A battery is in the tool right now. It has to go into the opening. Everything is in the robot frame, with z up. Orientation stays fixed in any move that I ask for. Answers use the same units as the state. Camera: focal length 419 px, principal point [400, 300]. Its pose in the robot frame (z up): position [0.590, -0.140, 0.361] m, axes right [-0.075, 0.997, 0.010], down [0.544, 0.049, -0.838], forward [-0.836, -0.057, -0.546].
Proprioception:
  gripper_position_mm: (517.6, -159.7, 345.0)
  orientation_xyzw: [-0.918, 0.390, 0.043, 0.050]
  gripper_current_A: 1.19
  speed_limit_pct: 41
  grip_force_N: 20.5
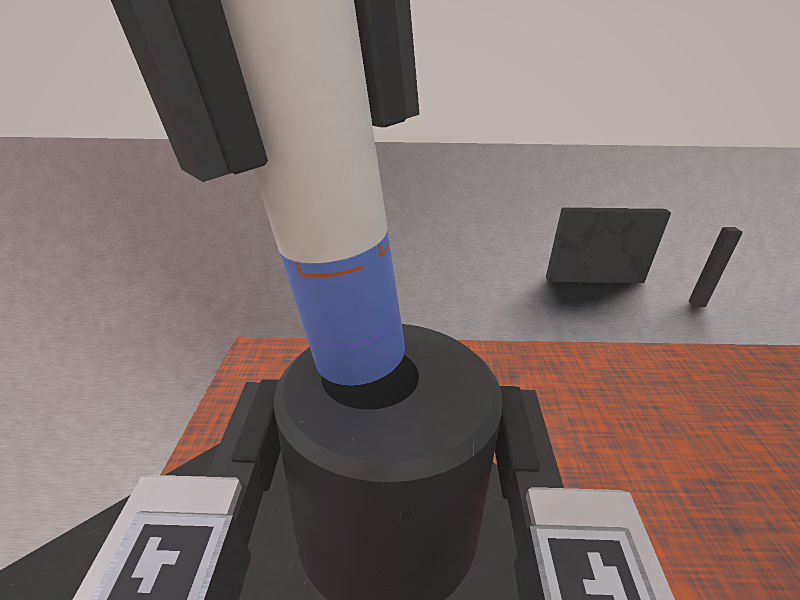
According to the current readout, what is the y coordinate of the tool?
-159.7 mm
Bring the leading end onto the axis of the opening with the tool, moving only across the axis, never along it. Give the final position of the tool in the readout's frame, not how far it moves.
(521.5, -156.8, 345.3)
